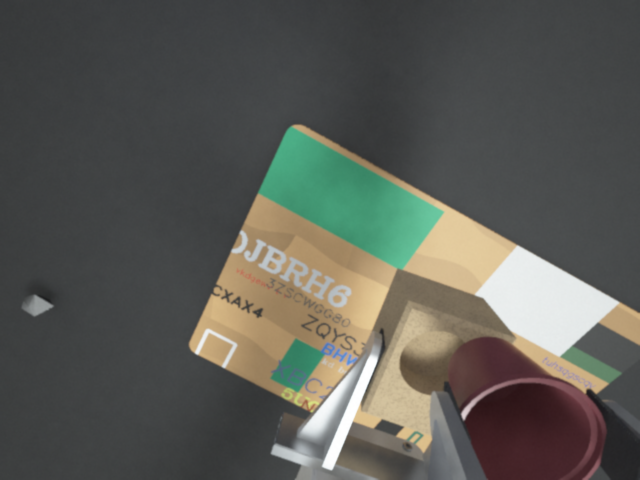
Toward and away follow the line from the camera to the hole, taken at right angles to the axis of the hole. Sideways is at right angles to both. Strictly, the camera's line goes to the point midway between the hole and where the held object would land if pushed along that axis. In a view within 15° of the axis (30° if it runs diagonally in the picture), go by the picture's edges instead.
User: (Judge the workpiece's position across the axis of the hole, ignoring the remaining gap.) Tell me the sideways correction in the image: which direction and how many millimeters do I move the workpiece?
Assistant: Left, 14.3 mm
